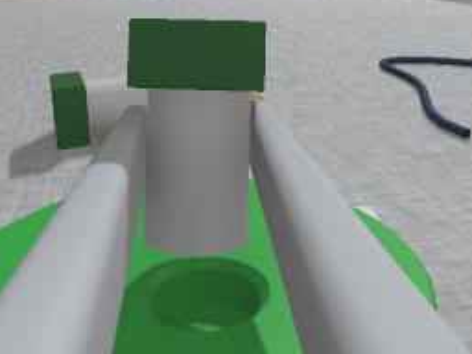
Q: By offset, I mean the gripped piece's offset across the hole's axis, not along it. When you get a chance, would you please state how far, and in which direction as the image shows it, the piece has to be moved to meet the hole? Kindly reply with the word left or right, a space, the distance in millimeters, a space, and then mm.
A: right 1.8 mm
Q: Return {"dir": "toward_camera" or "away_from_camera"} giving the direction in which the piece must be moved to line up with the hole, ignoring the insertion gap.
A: {"dir": "toward_camera"}
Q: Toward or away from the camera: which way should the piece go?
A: Toward the camera
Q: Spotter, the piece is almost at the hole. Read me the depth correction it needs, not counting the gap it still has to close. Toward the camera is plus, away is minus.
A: +7.9 mm
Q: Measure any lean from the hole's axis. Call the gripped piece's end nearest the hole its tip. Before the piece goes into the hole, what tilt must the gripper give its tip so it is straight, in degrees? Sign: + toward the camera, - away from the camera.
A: -9°
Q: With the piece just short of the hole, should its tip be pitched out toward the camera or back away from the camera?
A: Back away from the camera
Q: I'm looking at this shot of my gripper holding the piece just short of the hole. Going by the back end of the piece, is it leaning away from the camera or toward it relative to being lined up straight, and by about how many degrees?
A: Away from the camera, 9°
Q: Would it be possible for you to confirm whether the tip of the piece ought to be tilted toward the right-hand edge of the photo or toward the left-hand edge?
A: It ought to be tilted toward the right-hand edge.
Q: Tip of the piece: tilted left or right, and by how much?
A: Left by 4°
